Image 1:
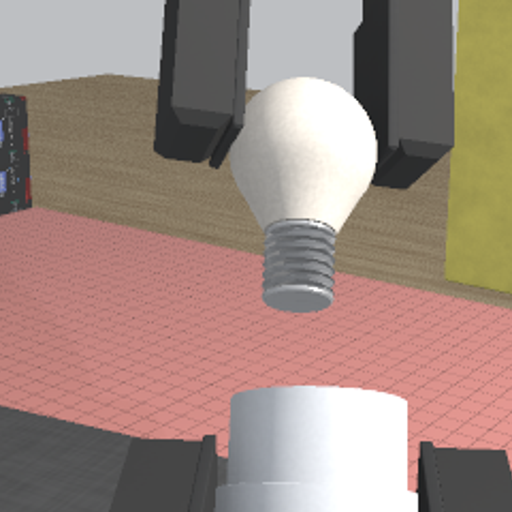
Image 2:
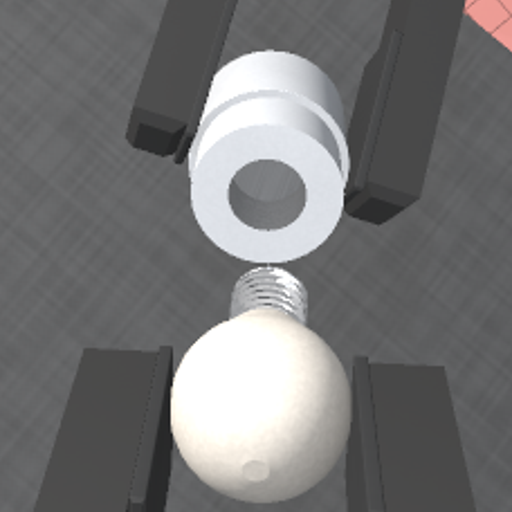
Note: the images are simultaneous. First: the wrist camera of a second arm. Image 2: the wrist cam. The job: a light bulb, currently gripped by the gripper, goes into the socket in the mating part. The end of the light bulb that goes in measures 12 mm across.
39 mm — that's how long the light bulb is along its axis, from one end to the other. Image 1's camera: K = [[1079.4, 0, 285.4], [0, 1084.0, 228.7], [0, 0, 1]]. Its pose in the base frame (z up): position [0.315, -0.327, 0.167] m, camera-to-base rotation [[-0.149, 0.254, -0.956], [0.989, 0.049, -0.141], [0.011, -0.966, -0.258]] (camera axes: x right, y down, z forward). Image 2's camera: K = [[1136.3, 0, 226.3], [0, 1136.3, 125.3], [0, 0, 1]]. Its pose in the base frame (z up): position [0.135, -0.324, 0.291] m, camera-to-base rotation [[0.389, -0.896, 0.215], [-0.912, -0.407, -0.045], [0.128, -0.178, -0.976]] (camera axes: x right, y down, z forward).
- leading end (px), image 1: [297, 301]
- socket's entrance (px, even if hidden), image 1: [318, 401]
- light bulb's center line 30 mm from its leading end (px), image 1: [303, 135]
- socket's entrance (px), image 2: [267, 195]
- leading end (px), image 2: [269, 296]
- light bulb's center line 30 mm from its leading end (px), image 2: [259, 422]
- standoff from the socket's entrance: 17.4 mm
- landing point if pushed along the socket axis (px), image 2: [271, 245]
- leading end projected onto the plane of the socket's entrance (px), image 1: [294, 410]
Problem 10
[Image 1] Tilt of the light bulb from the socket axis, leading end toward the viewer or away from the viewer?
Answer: toward
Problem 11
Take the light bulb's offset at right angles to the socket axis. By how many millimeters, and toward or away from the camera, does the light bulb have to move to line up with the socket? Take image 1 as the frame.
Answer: 8.9 mm toward the camera.
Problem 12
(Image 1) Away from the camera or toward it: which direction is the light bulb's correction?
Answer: Toward the camera.
